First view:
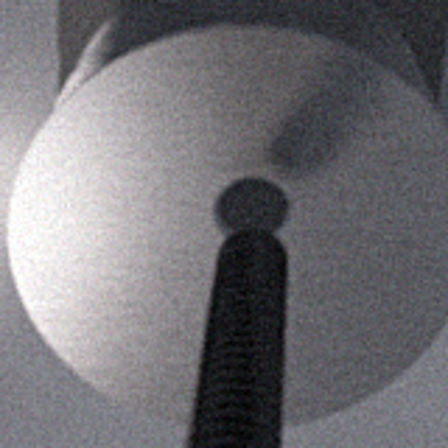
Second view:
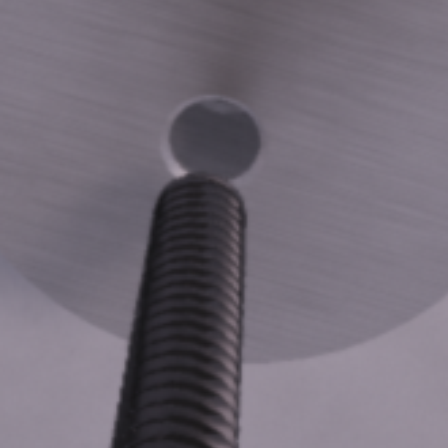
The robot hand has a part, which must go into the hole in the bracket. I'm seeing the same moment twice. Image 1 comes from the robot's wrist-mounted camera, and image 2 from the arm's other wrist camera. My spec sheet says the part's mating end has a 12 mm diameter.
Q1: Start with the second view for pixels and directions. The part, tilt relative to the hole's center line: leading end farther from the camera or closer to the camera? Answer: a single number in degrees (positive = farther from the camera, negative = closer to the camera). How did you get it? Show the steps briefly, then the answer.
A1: If it were straight, the part would be seen about 32° from end-on
It's seen about 33° from end-on
Its tail end leans 33 - 32 = 1° farther from the camera, so its leading end points closer to the camera
Final answer: -1

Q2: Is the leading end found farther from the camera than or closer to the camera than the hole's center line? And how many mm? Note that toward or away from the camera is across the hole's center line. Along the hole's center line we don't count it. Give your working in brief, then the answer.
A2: The second view: leading end at (200, 210), hole at (213, 144)
The first view: leading end at (252, 257), hole at (253, 212)
Let g be the gap along the axis, d the offset away from the second view's camera, and s the offset to the right in the second view
s ≈ 0.0 mm
In the second view it looks 8.3 mm out along the axis: 0.48 g + 0.88 d = 8.3
In the first view it looks 7.2 mm out along the axis: 0.53 g - 0.85 d + 0.05 s = 7.2
Solving: g = 15.3 mm, d = 1.1 mm
Final answer: Farther, 1.1 mm
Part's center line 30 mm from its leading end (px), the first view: (238, 393)
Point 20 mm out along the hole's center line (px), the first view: (252, 280)
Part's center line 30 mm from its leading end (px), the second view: (182, 380)
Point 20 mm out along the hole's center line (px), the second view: (197, 224)
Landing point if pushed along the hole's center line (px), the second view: (212, 151)
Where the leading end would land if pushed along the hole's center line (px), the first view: (253, 207)
